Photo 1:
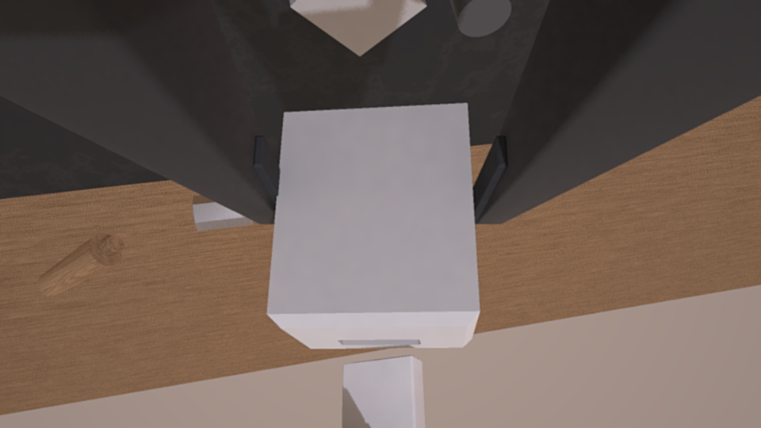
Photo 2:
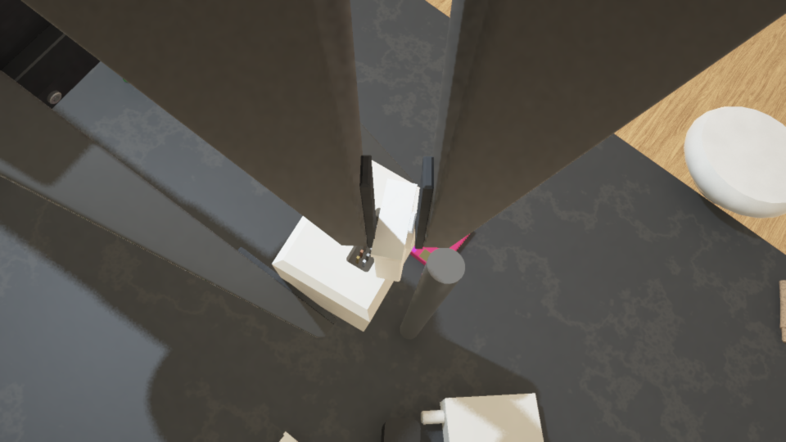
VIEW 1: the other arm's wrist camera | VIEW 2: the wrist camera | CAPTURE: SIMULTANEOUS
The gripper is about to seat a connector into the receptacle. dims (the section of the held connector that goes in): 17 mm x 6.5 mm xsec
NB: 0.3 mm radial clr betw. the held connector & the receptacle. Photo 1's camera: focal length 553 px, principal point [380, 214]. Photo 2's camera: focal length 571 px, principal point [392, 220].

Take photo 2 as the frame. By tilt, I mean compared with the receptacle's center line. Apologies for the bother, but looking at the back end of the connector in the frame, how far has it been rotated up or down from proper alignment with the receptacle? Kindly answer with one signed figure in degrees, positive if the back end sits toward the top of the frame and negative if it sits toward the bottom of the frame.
+5°

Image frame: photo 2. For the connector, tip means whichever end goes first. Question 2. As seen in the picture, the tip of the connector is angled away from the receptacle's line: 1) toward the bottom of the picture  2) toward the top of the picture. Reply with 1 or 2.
1
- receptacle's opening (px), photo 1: [379, 342]

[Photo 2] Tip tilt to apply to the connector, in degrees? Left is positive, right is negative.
+5°
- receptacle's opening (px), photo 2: [372, 239]

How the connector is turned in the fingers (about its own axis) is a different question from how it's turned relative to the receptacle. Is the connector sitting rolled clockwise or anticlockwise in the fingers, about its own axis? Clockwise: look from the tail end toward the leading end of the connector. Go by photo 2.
clockwise
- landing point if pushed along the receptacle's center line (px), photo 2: [392, 251]
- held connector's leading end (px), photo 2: [393, 249]
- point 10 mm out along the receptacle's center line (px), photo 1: [379, 390]
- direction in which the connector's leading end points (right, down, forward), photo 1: [-0.01, -0.87, 0.48]
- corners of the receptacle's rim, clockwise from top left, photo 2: [377, 206], [399, 219], [367, 273], [344, 260]

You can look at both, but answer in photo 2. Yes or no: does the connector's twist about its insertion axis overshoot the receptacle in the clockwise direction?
No
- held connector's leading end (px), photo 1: [382, 362]
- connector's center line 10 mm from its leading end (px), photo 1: [382, 408]
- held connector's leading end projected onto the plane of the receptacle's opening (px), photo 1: [382, 346]
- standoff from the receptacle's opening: 3.4 mm

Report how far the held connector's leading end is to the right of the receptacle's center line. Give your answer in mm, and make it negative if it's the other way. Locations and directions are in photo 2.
5.5

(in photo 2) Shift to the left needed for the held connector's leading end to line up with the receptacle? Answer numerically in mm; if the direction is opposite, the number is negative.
5.5

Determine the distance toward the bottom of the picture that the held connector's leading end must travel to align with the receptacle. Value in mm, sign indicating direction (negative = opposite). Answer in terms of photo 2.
-3.3

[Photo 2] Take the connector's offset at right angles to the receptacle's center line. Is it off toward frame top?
No
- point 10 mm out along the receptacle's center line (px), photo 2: [374, 231]

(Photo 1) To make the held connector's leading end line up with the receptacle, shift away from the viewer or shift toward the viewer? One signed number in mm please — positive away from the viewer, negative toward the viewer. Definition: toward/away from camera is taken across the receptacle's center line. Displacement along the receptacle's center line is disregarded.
-6.4
